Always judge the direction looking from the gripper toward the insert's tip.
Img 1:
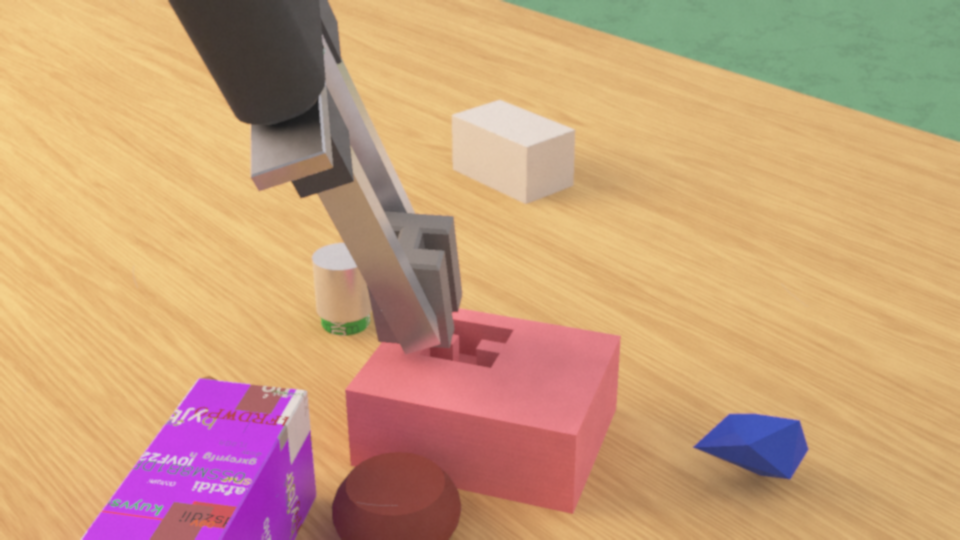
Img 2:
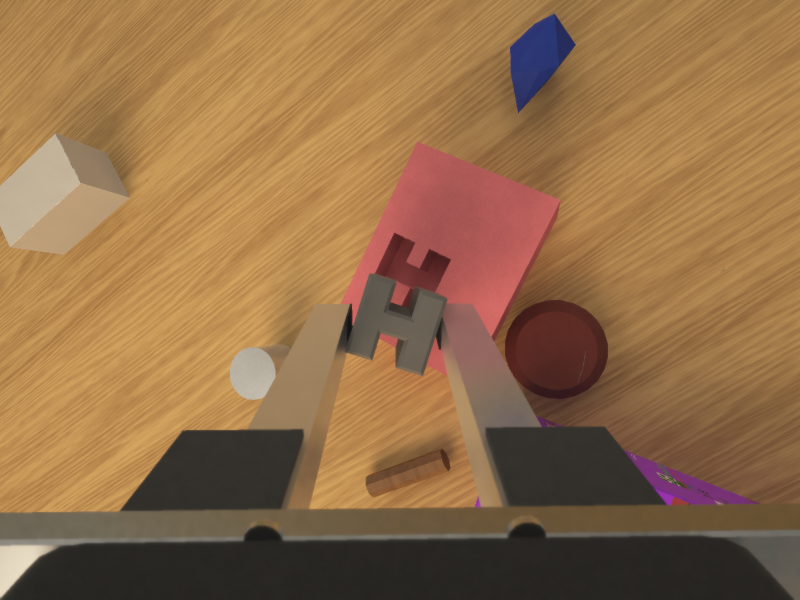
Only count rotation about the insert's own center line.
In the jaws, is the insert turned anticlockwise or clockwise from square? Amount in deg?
17.8° clockwise
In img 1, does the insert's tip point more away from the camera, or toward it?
Away
